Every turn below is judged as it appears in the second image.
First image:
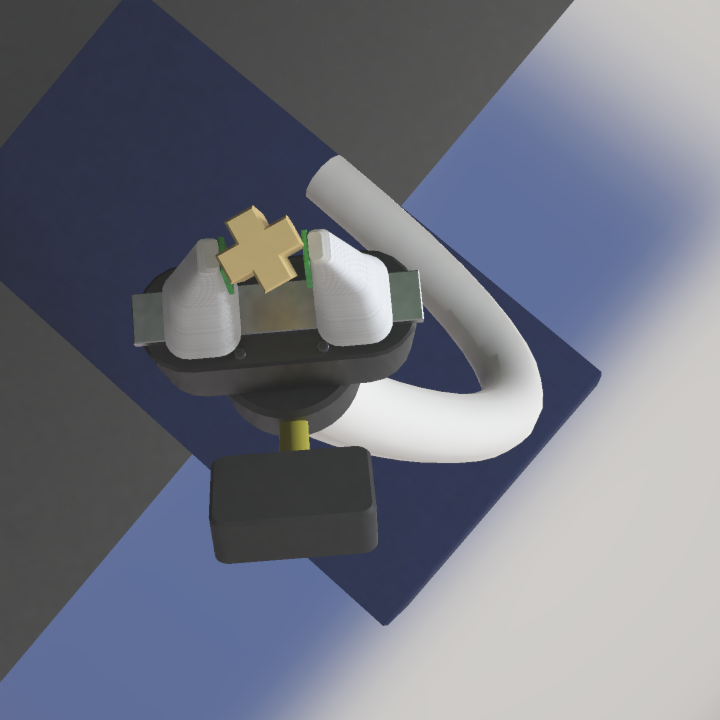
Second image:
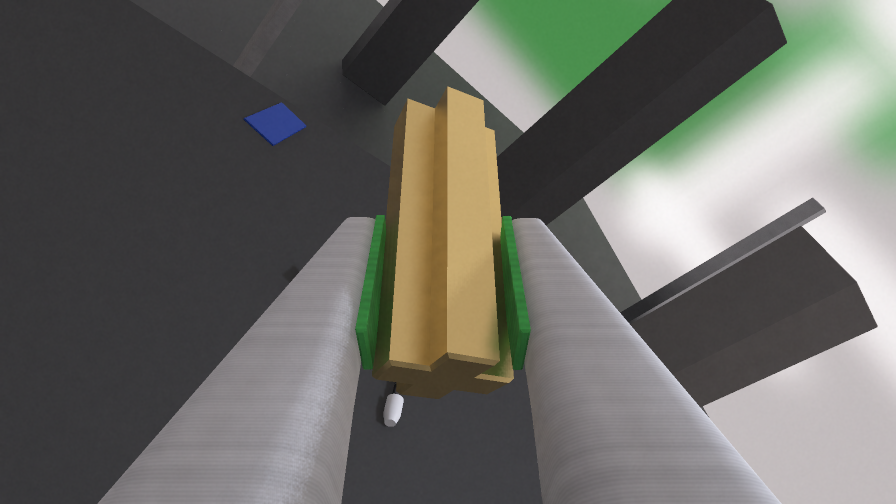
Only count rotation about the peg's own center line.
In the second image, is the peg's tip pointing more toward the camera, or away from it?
away
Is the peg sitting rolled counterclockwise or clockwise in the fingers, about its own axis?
clockwise
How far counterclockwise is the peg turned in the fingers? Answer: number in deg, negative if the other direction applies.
-24
